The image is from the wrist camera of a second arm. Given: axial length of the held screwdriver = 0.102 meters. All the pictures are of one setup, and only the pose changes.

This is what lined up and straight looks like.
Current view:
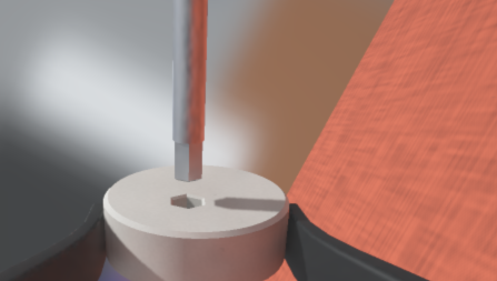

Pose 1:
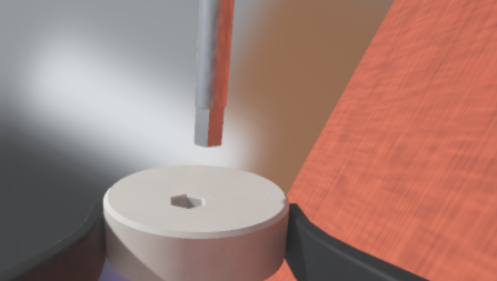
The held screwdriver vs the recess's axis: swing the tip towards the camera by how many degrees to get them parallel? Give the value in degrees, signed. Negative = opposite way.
0
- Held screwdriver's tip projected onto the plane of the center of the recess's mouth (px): [206, 197]

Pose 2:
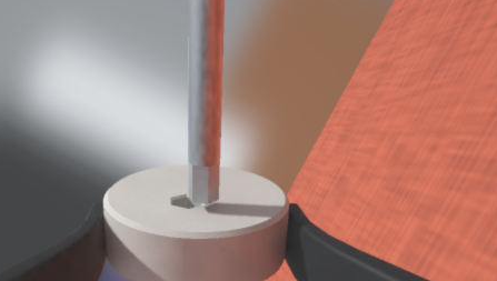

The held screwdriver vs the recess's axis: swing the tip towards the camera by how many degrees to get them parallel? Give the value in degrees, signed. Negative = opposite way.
0
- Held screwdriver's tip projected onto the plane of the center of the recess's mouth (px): [203, 207]

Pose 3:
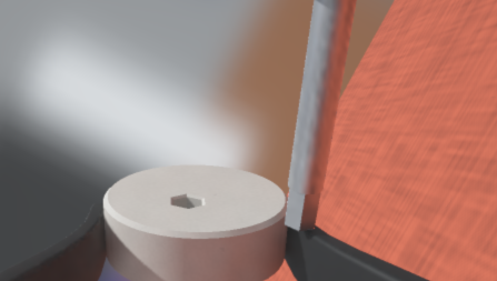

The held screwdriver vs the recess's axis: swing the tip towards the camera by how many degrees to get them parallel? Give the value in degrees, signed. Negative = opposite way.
6
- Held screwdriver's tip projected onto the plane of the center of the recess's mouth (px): [299, 225]

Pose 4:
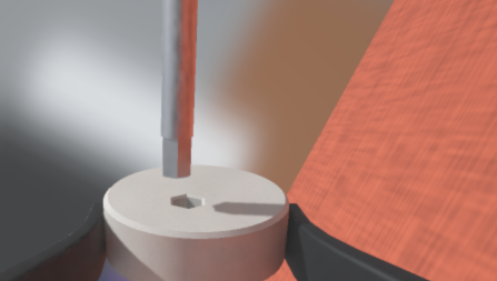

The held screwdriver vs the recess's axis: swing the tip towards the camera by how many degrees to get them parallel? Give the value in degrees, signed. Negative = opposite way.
-3
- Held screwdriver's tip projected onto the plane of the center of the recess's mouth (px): [175, 205]

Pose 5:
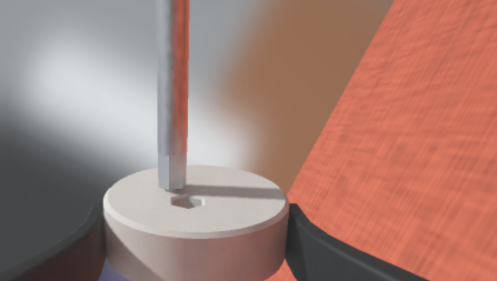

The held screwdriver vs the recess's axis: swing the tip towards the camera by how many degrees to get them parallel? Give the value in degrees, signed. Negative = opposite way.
0
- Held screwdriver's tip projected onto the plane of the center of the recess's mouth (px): [172, 188]

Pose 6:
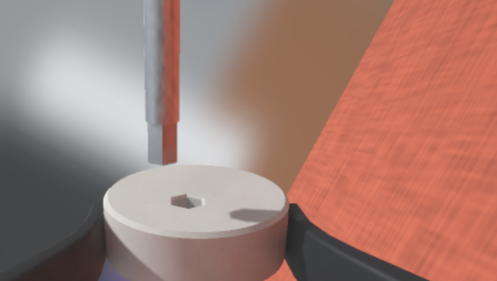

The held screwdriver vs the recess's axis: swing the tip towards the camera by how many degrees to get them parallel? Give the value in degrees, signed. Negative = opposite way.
0
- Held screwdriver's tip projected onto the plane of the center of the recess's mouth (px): [162, 210]

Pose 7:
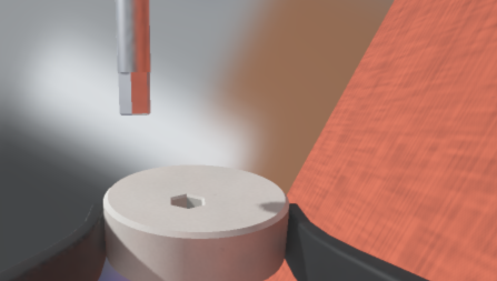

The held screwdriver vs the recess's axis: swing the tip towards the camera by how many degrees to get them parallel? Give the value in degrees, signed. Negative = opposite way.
-13
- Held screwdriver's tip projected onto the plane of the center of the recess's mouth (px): [137, 201]
